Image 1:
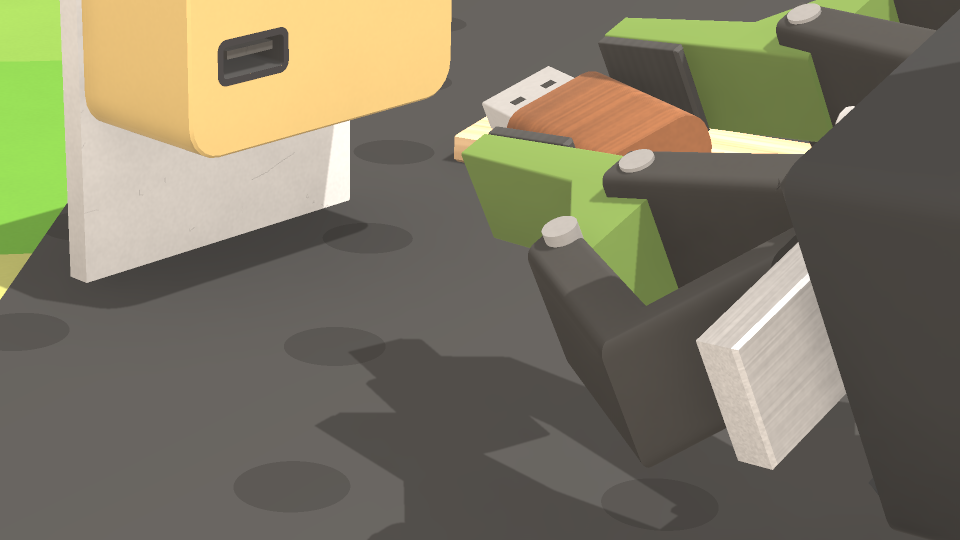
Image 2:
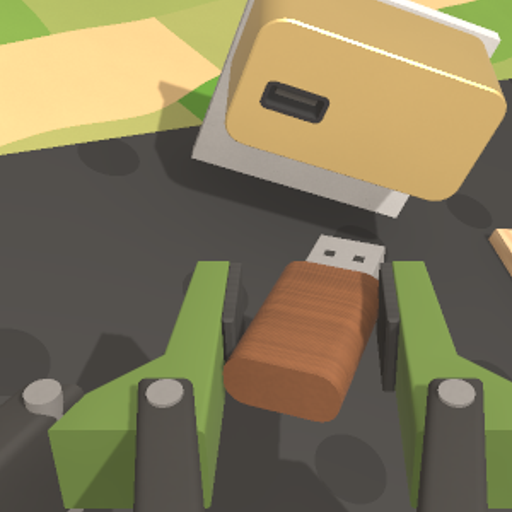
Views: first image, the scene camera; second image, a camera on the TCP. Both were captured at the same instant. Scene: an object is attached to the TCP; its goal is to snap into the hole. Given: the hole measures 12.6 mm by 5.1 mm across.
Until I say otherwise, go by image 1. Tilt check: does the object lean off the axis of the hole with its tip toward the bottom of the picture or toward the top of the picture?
up
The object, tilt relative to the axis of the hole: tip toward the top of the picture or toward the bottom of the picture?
up
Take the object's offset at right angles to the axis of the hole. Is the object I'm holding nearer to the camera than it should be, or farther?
It's farther than it should be.
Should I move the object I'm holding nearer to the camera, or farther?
I should move it nearer.
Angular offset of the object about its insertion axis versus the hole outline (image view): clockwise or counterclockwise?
counterclockwise
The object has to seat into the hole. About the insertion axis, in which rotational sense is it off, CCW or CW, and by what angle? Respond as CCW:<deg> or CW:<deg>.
CCW:21
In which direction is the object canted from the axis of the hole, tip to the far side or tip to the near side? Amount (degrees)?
far side, 20°
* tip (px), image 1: (519, 96)
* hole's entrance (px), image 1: (253, 56)
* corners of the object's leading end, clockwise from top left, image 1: (480, 102), (548, 65), (558, 91), (490, 128)
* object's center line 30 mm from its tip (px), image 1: (622, 147)
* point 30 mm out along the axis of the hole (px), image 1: (391, 96)
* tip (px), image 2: (352, 250)
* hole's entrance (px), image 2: (294, 102)
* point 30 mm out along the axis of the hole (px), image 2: (295, 185)
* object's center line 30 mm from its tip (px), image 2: (300, 351)
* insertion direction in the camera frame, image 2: [-0.02, -0.63, 0.78]
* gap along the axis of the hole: 0.0463 m
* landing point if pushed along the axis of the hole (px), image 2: (340, 111)
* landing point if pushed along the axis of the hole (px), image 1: (301, 36)
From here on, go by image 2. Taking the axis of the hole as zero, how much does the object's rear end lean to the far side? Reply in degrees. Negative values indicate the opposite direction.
-11
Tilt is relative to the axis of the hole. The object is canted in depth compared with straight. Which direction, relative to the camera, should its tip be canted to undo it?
Toward the camera
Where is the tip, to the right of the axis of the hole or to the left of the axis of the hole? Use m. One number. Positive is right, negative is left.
0.0100
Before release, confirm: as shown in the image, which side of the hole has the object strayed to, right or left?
Right
